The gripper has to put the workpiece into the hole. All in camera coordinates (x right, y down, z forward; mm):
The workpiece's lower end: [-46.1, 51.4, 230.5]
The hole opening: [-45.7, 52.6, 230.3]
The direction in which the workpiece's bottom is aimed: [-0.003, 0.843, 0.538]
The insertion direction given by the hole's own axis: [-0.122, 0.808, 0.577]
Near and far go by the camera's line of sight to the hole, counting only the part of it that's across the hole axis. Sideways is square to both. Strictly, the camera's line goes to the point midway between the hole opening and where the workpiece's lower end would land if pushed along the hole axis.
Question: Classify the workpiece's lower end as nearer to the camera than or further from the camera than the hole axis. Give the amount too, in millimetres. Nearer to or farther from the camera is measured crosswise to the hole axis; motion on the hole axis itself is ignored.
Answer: further, 0.9 mm
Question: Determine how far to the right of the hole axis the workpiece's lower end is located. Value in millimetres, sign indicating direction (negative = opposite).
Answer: -0.4
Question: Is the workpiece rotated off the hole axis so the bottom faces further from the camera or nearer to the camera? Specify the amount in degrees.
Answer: nearer, 4°
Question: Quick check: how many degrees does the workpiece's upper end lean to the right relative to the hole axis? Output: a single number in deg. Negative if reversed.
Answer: -6
